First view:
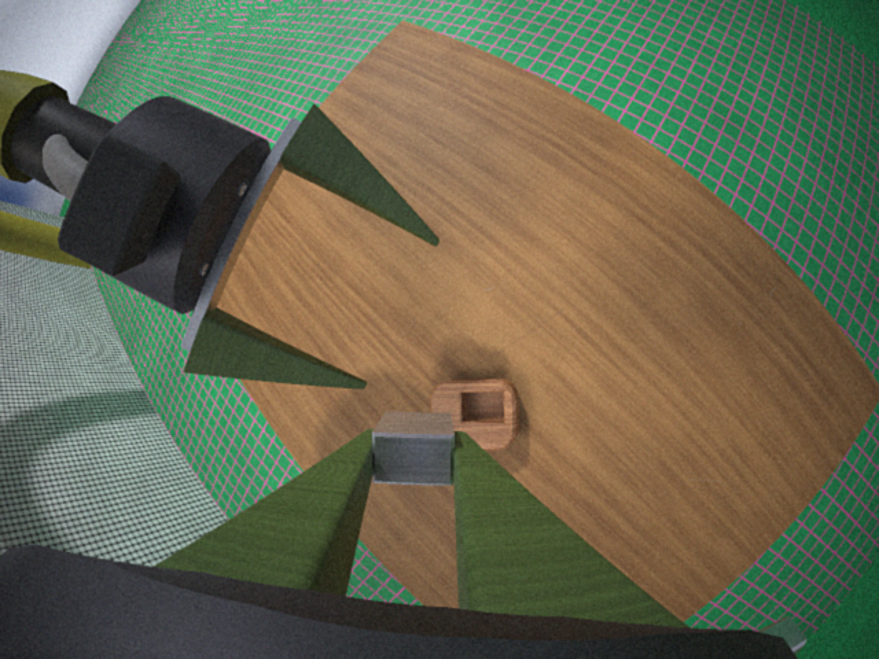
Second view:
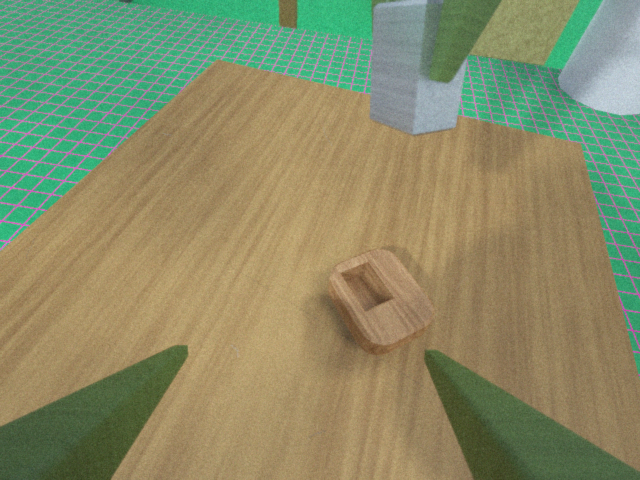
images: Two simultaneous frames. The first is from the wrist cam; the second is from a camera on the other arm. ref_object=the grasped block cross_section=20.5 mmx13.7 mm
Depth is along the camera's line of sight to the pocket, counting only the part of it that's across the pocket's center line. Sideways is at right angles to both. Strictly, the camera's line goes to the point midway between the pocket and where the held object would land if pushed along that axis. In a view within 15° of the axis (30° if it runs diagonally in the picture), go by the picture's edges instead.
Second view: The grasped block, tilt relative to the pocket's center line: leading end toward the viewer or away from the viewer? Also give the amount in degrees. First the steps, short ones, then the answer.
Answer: If it were straight, the grasped block would be seen about 59° from end-on
It's seen about 77° from end-on
Its back end leans 77 - 59 = 18° away from the viewer, so its leading end points toward the viewer
=> Toward, 18°

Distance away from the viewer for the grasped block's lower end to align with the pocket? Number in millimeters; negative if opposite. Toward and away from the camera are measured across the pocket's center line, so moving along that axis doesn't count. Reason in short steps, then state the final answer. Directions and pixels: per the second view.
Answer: The second view: leading end at (409, 125), pocket at (367, 284)
The first view: leading end at (418, 432), pocket at (482, 407)
Let g be the gap along the axis, d the offset away from the second view's camera, and s the offset to the right in the second view
s ≈ -1.8 mm
In the second view it looks 45.5 mm out along the axis: 0.56 g + 0.83 d + 0.01 s = 45.5
In the first view it looks -2.4 mm across the axis (down is positive): 0.96 d + 0.28 s = -2.4
Solving: g = 84.2 mm, d = -2.0 mm
=> 2.0

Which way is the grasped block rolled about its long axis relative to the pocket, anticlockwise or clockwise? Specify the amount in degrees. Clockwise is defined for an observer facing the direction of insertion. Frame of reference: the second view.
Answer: Clockwise, 3°

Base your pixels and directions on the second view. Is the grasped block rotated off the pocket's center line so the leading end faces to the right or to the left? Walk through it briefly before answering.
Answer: Leading end at (409, 125)
20 mm back along its center line: (418, 41)
If it were straight, that would be at (432, 49)
The difference has a component of 16.5 px to the left
At about 4.2 px/mm, that's 16.5 / 4.2 = 3.9 mm
Its back end leans asin(3.9 / 20) = 11° that way, so its leading end points to the right
=> Right
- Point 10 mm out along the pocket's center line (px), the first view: (477, 410)
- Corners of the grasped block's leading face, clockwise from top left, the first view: (389, 413), (448, 414), (447, 450), (389, 449)
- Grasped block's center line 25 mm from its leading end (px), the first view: (413, 456)
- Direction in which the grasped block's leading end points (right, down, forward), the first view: [0.00, 0.01, 1.00]
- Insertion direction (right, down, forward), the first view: [0.34, 0.07, 0.94]
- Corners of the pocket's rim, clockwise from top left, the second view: (340, 271), (368, 260), (394, 296), (365, 310)
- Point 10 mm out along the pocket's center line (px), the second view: (370, 272)
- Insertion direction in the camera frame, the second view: [-0.08, 0.60, 0.79]
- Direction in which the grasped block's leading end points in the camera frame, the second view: [0.03, 0.84, 0.55]
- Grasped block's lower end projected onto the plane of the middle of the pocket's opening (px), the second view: (362, 286)
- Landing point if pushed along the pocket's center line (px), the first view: (481, 402)

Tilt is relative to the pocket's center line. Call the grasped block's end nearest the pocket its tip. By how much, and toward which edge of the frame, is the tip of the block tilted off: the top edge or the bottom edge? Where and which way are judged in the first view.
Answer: 12° toward the top edge

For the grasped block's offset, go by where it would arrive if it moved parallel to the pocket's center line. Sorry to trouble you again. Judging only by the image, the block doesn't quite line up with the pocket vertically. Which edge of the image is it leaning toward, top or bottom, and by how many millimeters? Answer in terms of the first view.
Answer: Top, 2.4 mm

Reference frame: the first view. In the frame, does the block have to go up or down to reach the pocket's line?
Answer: It has to go down in the frame.
